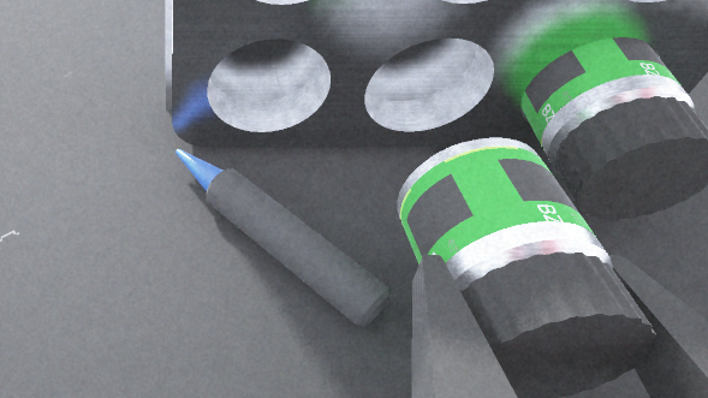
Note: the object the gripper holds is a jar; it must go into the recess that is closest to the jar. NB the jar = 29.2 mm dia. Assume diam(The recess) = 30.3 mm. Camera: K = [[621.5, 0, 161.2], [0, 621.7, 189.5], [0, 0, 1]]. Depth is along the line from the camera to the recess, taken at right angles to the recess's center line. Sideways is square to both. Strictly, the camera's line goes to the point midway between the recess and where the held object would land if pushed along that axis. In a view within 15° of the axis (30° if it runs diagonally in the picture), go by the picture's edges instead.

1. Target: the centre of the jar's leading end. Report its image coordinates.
x=464, y=184
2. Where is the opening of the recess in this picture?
x=427, y=88
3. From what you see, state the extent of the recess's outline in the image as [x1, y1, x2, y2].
[365, 38, 493, 131]
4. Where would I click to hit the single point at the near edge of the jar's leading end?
x=449, y=147
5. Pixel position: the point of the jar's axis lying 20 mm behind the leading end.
x=504, y=257
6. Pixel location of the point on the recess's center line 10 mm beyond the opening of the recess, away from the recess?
x=438, y=116
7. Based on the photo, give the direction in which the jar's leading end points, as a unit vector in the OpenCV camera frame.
[-0.03, -0.70, 0.71]
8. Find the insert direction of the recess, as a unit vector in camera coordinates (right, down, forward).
[0.01, -0.77, 0.63]
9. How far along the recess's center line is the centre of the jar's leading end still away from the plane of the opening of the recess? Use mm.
32.3 mm
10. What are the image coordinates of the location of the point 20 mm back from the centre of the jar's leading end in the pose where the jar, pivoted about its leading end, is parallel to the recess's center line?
x=495, y=264
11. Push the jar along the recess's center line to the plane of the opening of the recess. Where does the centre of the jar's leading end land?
x=424, y=83
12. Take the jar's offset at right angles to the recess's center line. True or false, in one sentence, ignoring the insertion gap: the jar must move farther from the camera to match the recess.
True, it must move farther from the camera.
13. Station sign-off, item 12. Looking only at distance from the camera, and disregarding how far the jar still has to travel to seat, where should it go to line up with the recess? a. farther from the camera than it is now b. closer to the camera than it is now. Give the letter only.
a
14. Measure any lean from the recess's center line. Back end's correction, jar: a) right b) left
b
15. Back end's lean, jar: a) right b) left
a
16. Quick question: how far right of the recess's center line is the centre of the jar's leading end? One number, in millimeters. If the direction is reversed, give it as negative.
-0.3
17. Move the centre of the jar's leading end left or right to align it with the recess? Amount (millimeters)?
0.3 mm right
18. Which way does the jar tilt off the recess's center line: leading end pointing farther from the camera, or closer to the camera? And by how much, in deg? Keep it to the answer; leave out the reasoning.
4° farther
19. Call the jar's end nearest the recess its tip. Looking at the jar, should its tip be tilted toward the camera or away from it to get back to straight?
toward
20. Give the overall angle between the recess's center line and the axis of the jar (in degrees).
7
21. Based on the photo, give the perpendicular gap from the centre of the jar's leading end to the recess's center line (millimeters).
2.1
